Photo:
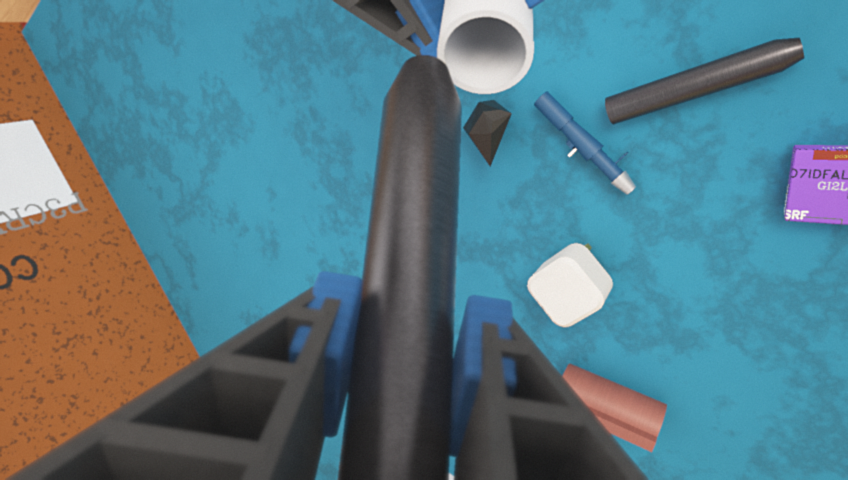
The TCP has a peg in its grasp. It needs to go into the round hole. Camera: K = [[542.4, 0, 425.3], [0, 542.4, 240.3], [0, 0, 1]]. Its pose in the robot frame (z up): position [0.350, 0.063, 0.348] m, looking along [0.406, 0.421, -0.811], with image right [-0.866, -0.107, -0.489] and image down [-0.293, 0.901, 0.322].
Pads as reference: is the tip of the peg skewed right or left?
Left
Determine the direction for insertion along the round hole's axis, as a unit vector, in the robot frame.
[0.38, -0.48, -0.79]
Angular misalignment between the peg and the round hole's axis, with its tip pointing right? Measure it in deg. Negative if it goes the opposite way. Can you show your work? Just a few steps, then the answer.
Tip at (425, 73)
50 mm back along its center line: (408, 283)
If it were straight, that would be at (392, 258)
The difference has a component of 17.1 px right
At about 5.81 px/mm, that's 17.1 / 5.81 = 2.9 mm
Its tail end leans asin(2.9 / 50) = 3° that way, so its tip points left
Answer: -3
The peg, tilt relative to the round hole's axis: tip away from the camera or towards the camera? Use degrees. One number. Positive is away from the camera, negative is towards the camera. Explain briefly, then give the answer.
If it were straight, the peg would be seen about 37° from end-on
It's seen about 46° from end-on
Its tail end leans 46 - 37 = 9° away from the camera, so its tip points towards the camera
Answer: -9
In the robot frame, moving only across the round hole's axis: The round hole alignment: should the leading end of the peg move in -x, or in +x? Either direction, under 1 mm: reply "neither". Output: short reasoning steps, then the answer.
Move right ≈ 12.4 mm, along [-0.90, 0.00, -0.44]
Move away from the camera ≈ -4.7 mm, along [0.21, 0.88, -0.43]
x: 12.4 × -0.9 + -4.7 × 0.21 = -12.1 mm
Answer: -x
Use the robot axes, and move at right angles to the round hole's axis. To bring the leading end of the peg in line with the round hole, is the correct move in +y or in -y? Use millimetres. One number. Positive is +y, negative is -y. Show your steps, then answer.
Move right ≈ 12.4 mm, along [-0.90, 0.00, -0.44]
Move away from the camera ≈ -4.7 mm, along [0.21, 0.88, -0.43]
y: 12.4 × 0.0 + -4.7 × 0.88 = -4.1 mm
Answer: -4.1
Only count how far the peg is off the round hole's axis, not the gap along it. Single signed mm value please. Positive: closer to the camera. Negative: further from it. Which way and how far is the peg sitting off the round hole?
-4.7
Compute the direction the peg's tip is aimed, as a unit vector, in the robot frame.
[0.39, -0.62, -0.68]
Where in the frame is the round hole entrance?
(484, 54)
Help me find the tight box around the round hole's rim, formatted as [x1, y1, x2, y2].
[444, 16, 526, 88]
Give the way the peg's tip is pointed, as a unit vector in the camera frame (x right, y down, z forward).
[0.06, -0.89, 0.45]
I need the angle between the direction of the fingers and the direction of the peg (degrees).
26
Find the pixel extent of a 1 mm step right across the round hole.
4.6
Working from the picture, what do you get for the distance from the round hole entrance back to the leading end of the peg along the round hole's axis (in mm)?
2.5
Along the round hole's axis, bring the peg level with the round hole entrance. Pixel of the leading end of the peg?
(426, 66)
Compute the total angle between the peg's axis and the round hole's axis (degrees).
10
